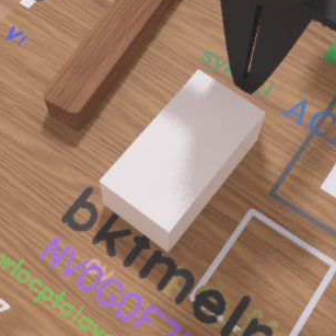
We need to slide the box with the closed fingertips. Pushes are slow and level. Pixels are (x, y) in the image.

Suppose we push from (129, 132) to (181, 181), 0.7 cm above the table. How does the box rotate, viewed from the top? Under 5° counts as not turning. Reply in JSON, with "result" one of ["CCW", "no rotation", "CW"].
{"result": "CCW"}
